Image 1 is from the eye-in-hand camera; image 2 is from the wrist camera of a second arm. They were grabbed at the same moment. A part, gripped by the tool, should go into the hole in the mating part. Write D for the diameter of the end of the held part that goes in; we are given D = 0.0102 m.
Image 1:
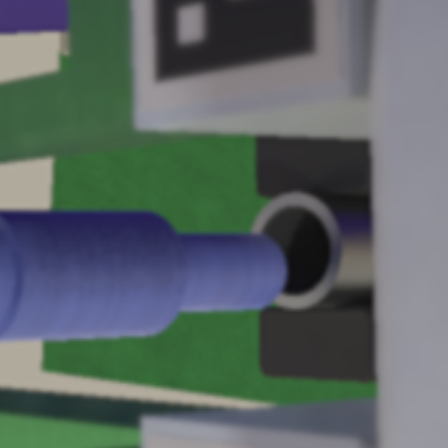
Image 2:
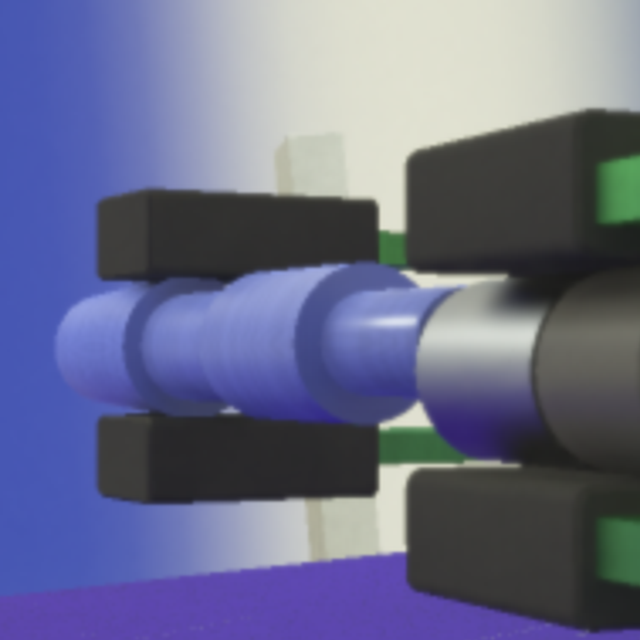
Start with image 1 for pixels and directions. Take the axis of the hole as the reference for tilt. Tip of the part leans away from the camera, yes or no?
No
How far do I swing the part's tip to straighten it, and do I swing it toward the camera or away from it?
3°, away from the camera
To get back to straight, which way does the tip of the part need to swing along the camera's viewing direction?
Away from the camera
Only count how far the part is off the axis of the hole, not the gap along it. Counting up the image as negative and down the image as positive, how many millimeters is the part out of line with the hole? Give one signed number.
+3 mm
